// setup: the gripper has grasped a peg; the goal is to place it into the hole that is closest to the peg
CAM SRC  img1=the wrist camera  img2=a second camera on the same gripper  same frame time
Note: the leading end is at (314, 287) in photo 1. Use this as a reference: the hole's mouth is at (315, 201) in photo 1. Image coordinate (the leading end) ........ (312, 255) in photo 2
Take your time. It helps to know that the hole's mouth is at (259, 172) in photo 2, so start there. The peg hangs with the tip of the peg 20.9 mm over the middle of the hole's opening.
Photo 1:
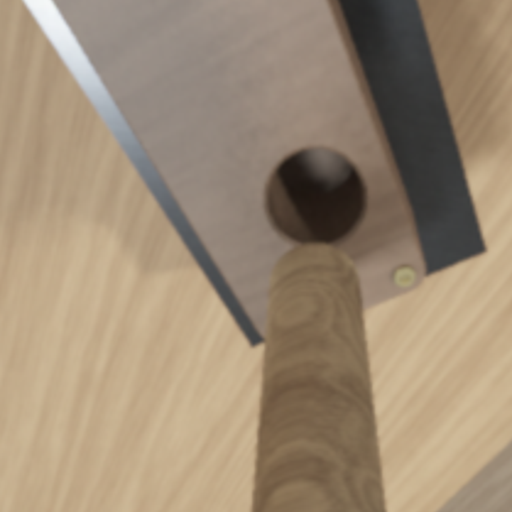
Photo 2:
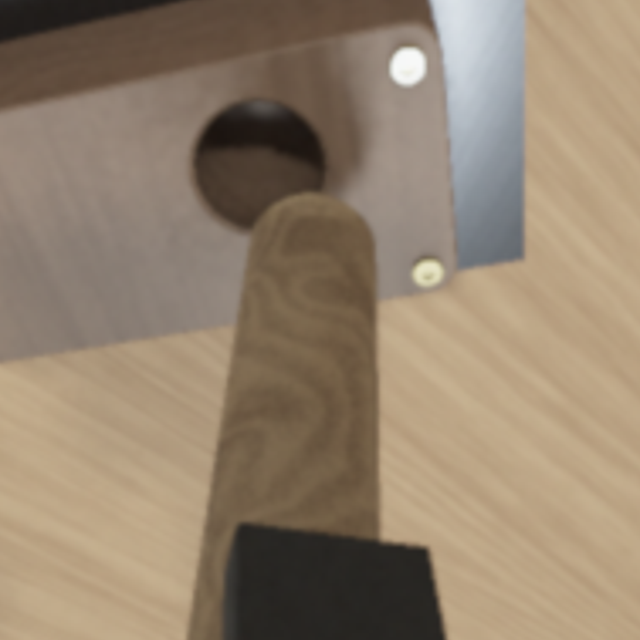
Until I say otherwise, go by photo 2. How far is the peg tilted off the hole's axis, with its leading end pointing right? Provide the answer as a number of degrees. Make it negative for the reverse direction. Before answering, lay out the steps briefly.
Leading end at (312, 255)
50 mm back along its center line: (295, 484)
If it were straight, that would be at (311, 486)
The difference has a component of 15.5 px left
At about 8.48 px/mm, that's 15.5 / 8.48 = 1.8 mm
Its back end leans asin(1.8 / 50) = 2° that way, so its leading end points right
So: +2
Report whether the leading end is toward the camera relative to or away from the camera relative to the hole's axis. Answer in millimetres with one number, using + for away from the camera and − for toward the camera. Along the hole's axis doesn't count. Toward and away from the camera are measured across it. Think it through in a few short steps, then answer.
Photo 2: leading end at (312, 255), hole at (259, 172)
Photo 1: leading end at (314, 287), hole at (315, 201)
Let g be the gap along the axis, d the offset away from photo 2's camera, and s the offset to the right in photo 2
s ≈ 9.0 mm
In photo 2 it looks 10.8 mm out along the axis: 0.45 g + 0.89 d - 0.06 s = 10.8
In photo 1 it looks -0.7 mm across the axis (right is positive): -0.99 d + 0.16 s = -0.7
Solving: g = 20.9 mm, d = 2.2 mm
So: +2.2
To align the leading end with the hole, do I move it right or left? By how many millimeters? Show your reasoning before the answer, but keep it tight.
Leading end at (312, 255), hole at (259, 172)
Gap along the axis ≈ 20.9 mm
Pushed straight in, it lands at (312, 187)
Its miss has a component of 53.3 px right
Scale that way ≈ 5.96 px/mm
Offset = 53.3 / 5.96 = 8.9 mm
So: left, 8.9 mm
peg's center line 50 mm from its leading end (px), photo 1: (317, 441)
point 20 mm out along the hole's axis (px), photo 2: (254, 236)
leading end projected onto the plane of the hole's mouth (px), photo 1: (313, 240)
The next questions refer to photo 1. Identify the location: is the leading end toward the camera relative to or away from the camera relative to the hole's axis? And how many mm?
away, 9.2 mm
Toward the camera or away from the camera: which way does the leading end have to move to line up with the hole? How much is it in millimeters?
toward, 9.2 mm
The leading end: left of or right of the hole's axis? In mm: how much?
left, 0.7 mm
